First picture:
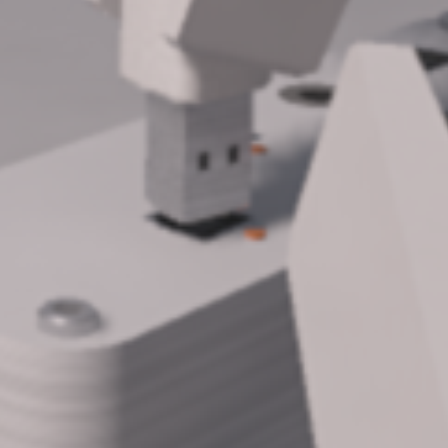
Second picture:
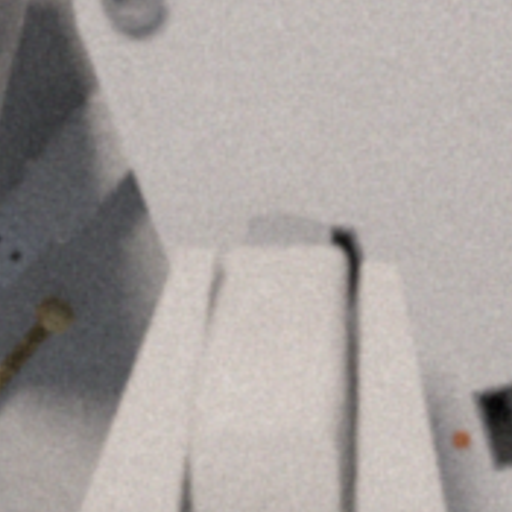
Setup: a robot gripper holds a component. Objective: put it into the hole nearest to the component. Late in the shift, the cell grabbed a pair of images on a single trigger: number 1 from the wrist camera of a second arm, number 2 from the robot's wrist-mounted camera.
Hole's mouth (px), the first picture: (198, 219)
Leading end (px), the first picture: (191, 204)
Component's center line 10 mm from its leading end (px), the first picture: (194, 103)
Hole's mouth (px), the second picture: (320, 271)
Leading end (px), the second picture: (292, 254)
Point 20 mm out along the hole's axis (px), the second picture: (316, 367)
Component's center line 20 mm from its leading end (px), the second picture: (282, 345)
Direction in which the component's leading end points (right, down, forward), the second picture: [-0.01, -0.39, 0.92]
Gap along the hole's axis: 0.29 cm
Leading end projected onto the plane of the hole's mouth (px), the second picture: (293, 242)
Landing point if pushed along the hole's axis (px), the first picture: (190, 232)
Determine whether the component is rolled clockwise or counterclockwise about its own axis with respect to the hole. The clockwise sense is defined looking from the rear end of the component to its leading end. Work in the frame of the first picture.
Clockwise
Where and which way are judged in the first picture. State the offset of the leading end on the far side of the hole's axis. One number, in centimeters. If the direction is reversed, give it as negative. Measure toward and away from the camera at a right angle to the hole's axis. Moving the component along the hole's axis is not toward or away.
-0.38
